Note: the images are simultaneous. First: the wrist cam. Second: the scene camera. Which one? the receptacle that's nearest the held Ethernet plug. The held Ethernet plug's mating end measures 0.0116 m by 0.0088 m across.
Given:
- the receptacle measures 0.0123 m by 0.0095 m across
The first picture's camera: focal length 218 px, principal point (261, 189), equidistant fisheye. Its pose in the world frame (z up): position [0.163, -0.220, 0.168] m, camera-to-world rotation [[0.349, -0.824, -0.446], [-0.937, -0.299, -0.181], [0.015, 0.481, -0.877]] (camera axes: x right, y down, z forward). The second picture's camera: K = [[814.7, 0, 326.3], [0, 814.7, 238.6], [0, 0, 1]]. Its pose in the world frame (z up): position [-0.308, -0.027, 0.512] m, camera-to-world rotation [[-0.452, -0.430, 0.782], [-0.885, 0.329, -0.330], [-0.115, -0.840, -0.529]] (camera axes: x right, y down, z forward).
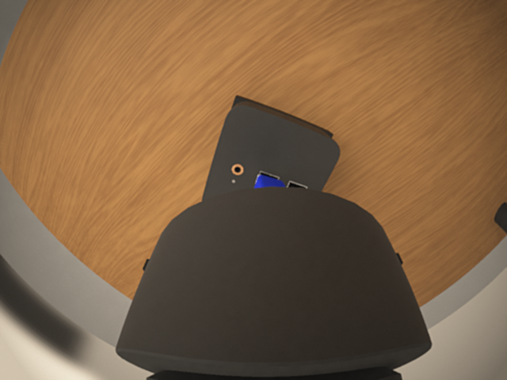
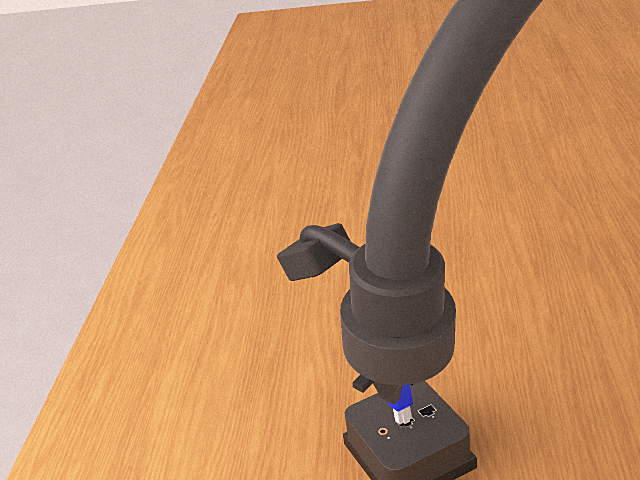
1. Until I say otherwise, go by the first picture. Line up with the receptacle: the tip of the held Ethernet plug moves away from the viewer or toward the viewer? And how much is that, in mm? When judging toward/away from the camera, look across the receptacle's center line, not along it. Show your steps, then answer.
The first picture: tip at (265, 181), receptacle at (267, 179)
The second picture: tip at (403, 419), receptacle at (405, 420)
Let g be the gap along the axis, d the offset away from the first picture's camera, and s the offset to the right in the first picture
s ≈ -1.5 mm
In the first picture it looks 0.9 mm out along the axis: 0.44 g + 0.9 d + 0.01 s = 0.9
In the second picture it looks 1.0 mm out along the axis: 0.71 g - 0.42 d + 0.57 s = 1.0
Solving: g = 2.5 mm, d = -0.2 mm
=> Away, 0.2 mm
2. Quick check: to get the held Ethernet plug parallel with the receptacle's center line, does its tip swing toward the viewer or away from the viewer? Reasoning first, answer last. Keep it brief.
Tip at (265, 181)
10 mm back along its center line: (266, 186)
If it were straight, that would be at (266, 188)
The difference has a component of 2.1 px toward the viewer
At about 1.47 px/mm, that's 2.1 / 1.47 = 1.4 mm
Its tail end leans asin(1.4 / 10) = 8° that way, so its tip points away from the viewer
=> Toward
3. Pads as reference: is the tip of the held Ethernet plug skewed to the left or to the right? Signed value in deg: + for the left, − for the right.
6
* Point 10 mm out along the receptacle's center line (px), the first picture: (268, 186)
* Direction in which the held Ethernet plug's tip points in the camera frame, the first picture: [-0.07, -0.35, 0.94]
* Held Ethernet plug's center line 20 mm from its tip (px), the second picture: (399, 399)
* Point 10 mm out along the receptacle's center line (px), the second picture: (404, 411)
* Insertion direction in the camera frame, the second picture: [0.12, 0.84, 0.53]
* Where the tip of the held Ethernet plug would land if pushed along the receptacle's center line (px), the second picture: (403, 422)
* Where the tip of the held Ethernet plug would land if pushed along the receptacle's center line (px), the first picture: (265, 179)
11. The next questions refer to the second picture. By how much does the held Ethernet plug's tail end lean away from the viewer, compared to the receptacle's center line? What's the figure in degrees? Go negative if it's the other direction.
8
